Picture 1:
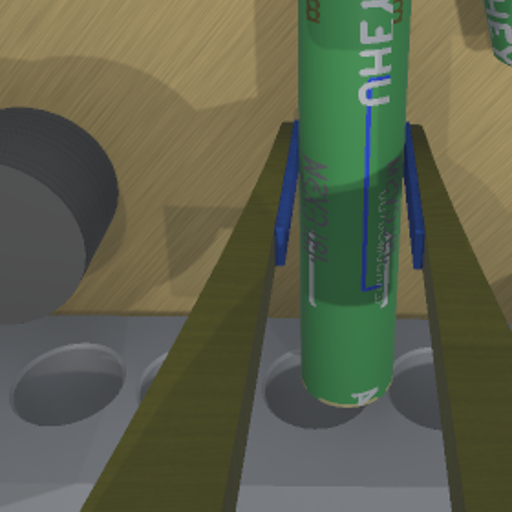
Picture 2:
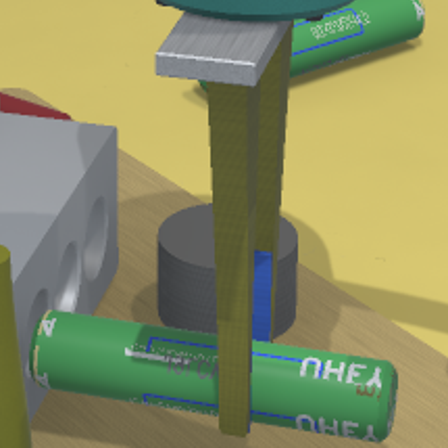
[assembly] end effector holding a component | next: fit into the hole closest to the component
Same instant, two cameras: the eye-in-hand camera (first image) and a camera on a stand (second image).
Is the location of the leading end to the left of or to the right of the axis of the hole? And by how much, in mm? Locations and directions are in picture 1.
Right, 7.0 mm
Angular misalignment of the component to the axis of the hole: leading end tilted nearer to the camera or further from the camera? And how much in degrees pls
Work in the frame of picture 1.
0.0°
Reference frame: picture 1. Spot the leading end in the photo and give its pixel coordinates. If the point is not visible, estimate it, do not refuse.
(346, 378)
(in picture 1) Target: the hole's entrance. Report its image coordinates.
(316, 384)
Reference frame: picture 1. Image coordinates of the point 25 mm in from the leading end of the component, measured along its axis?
(348, 290)
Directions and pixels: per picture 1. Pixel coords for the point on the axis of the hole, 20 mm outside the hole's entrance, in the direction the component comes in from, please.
(317, 315)
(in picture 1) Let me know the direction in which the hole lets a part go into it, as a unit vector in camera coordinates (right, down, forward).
[-0.02, 0.93, 0.38]
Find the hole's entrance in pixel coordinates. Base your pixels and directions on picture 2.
(38, 334)
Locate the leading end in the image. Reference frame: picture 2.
(38, 347)
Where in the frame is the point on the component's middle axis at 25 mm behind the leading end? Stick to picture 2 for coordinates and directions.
(125, 360)
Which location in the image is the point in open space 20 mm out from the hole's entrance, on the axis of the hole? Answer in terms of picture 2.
(106, 345)
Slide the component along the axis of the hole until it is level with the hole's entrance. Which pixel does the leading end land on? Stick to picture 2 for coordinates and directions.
(30, 345)
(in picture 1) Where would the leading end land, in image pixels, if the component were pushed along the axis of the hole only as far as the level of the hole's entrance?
(346, 386)
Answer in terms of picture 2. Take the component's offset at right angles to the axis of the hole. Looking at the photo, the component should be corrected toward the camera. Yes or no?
No
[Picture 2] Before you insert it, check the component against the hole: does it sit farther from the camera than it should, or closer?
Closer
